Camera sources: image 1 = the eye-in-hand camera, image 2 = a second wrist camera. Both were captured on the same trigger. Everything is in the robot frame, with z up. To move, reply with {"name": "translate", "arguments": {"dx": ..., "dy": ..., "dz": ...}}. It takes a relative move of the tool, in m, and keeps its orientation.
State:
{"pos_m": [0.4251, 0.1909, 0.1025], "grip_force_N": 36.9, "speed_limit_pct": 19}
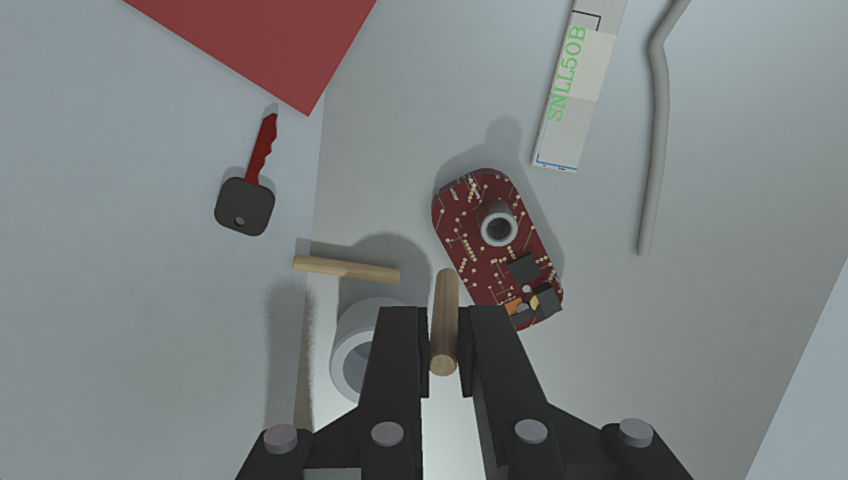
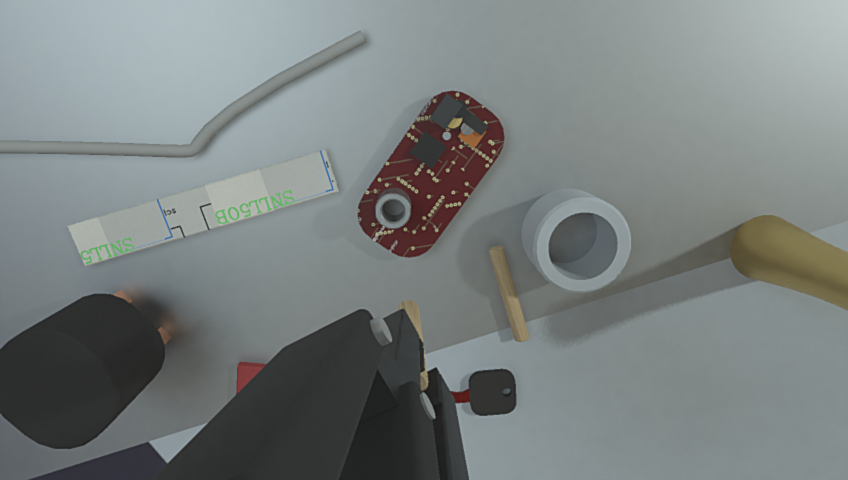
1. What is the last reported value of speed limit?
19%
